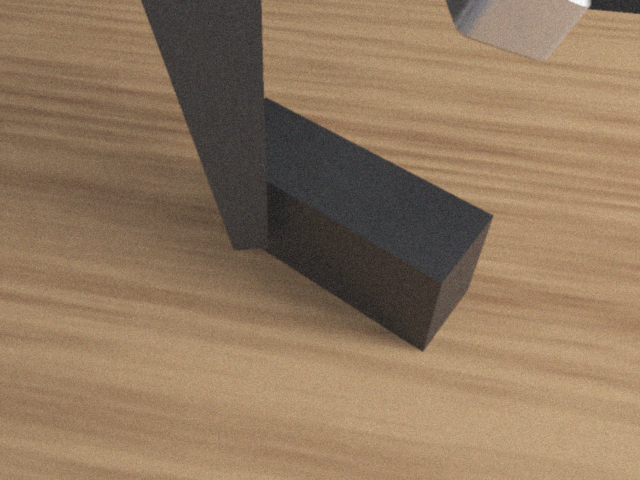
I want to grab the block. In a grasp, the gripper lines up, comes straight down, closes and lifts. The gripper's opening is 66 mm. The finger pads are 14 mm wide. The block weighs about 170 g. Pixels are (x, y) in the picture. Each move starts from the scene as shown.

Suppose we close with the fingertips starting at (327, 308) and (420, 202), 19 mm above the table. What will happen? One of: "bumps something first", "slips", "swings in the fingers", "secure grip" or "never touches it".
secure grip

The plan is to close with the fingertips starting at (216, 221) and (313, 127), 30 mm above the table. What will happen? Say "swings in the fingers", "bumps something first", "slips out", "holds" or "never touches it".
holds

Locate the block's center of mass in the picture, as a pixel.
(341, 220)

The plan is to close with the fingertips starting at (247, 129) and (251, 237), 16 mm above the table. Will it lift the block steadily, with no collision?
No

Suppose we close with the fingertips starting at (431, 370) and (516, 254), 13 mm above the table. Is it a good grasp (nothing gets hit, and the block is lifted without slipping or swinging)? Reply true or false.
false

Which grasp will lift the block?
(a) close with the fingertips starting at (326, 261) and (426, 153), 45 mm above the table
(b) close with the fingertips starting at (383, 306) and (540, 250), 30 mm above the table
(a)

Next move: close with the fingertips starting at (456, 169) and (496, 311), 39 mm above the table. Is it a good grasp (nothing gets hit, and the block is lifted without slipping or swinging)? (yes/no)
no

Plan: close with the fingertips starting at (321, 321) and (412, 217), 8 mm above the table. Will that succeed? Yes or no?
Yes

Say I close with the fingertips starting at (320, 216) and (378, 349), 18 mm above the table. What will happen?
A finger hits the block on the way in.
